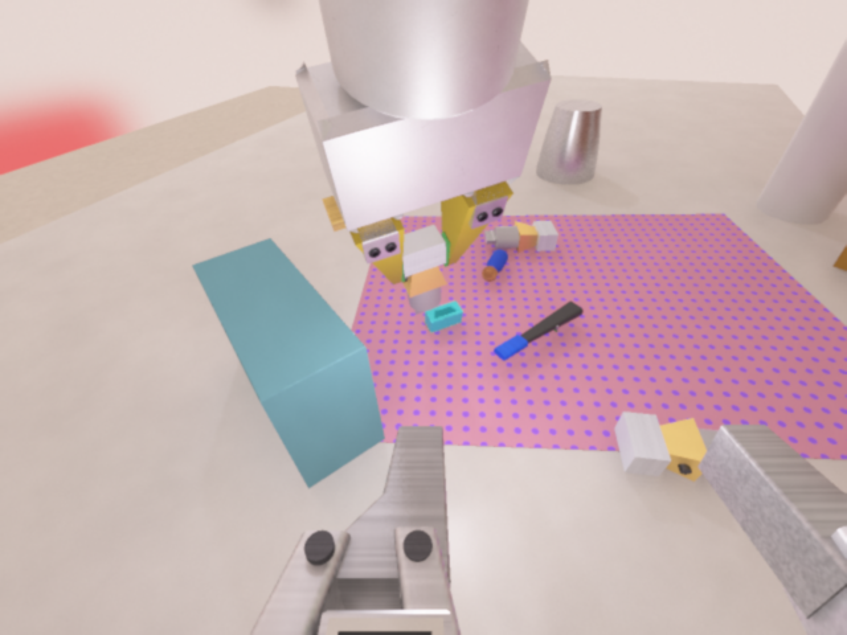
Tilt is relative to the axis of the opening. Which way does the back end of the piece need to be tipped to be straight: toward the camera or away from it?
The back end needs to be tipped away from the camera.
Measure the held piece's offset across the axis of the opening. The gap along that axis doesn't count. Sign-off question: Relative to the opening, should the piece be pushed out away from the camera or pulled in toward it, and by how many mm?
Out away from the camera, 8.2 mm
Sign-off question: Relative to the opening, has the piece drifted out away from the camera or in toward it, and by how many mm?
In toward the camera, 8.2 mm
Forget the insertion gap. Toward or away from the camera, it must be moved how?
Away from the camera
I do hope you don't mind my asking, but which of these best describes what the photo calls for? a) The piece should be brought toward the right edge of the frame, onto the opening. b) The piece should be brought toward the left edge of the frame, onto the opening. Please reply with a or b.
a
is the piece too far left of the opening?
yes
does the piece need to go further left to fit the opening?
no
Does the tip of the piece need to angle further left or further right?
Further left
